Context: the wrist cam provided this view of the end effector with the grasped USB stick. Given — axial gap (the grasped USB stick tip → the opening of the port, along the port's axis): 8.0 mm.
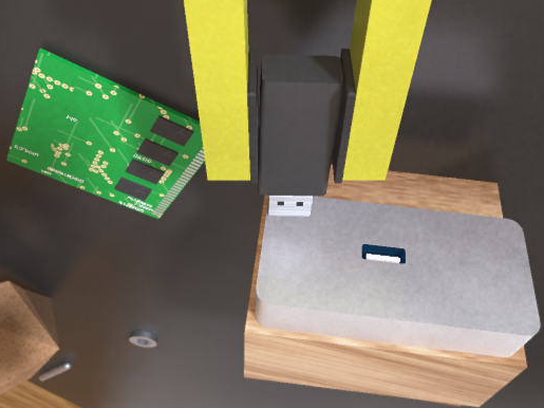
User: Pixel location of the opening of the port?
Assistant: (383, 253)
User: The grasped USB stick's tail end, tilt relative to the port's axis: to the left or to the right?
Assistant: Left
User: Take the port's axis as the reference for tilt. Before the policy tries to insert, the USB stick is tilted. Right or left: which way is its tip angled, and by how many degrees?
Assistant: Right, 2 degrees
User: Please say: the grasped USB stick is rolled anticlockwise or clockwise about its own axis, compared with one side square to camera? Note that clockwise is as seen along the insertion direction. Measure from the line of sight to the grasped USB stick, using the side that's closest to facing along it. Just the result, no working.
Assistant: Anticlockwise
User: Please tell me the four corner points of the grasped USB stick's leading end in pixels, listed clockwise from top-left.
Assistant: (267, 204), (309, 205), (310, 217), (267, 216)
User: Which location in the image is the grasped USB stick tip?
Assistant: (288, 210)
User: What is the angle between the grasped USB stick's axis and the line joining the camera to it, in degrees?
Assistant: 40°
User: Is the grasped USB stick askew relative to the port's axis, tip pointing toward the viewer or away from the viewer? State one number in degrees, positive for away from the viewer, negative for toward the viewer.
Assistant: -5
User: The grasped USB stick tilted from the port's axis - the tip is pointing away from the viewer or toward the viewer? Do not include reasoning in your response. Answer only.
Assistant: Toward
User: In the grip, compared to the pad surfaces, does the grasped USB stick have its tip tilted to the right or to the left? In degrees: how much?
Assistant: Left, 2°
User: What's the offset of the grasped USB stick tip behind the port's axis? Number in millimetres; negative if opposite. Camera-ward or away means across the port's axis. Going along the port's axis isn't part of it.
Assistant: 1
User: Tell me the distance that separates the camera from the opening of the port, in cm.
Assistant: 16.7 cm
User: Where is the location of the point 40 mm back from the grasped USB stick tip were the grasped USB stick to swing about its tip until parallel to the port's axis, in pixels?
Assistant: (300, 111)
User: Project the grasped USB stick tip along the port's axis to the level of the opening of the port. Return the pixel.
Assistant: (287, 225)
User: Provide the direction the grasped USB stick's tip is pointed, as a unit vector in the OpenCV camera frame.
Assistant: [-0.03, 0.66, 0.75]
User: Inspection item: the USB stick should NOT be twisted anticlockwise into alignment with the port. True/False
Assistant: True
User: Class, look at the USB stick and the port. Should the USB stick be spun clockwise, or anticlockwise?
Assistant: clockwise
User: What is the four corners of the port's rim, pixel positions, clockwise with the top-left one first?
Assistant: (362, 243), (405, 248), (405, 264), (361, 258)
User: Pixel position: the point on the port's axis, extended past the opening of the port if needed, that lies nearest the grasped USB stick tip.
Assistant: (389, 239)
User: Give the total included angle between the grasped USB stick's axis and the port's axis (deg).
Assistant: 5°
